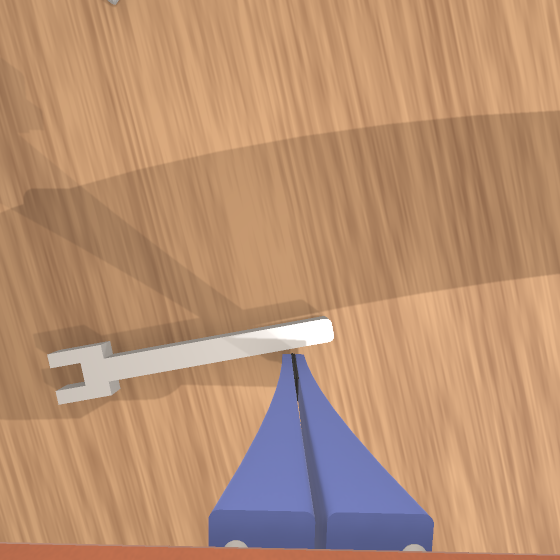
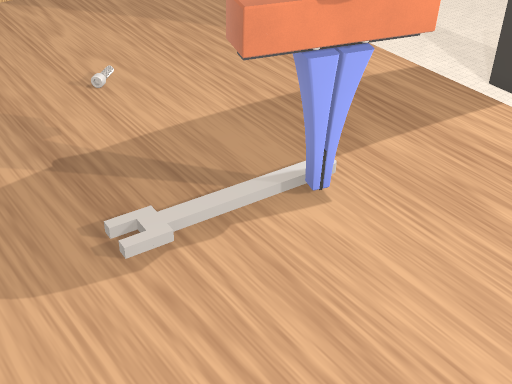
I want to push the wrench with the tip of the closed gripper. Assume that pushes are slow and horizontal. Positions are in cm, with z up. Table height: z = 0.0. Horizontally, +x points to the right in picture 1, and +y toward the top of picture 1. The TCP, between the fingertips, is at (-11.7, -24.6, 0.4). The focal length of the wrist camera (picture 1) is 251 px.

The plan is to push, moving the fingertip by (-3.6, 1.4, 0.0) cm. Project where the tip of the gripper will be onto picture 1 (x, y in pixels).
(237, 341)

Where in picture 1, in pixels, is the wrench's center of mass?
(182, 354)

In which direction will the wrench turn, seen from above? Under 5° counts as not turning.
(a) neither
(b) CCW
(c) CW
b
